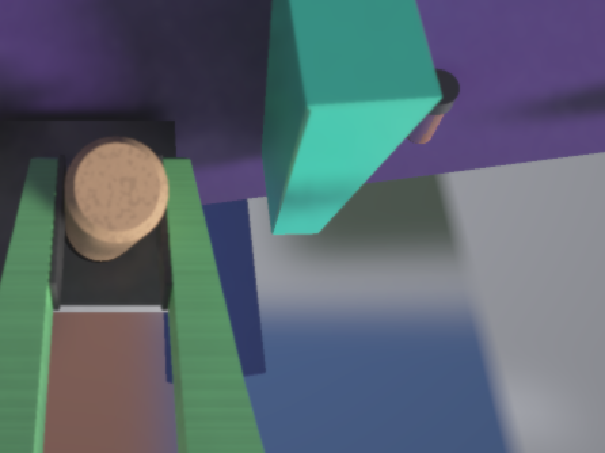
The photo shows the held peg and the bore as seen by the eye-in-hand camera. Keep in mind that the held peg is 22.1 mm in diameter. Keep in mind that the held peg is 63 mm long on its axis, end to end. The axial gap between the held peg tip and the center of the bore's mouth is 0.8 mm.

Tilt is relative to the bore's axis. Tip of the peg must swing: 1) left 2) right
2
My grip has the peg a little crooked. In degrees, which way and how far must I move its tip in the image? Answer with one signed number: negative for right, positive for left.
-4.0°
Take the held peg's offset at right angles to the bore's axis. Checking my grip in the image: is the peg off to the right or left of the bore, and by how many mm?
Right, 1 mm
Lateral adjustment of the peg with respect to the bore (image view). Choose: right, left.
Left
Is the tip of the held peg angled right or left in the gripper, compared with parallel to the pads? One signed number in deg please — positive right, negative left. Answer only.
-4.0
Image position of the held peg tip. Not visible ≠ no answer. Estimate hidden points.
(101, 222)
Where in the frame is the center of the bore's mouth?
(99, 221)
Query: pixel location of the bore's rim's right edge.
(137, 221)
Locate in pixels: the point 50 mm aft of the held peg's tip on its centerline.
(113, 195)
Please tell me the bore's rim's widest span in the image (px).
81 px
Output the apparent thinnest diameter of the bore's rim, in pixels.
77 px
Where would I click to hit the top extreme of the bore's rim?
(99, 181)
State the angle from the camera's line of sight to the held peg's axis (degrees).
7.4 degrees
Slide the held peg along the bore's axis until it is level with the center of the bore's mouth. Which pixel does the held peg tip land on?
(101, 223)
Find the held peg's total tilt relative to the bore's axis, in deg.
4.1 degrees
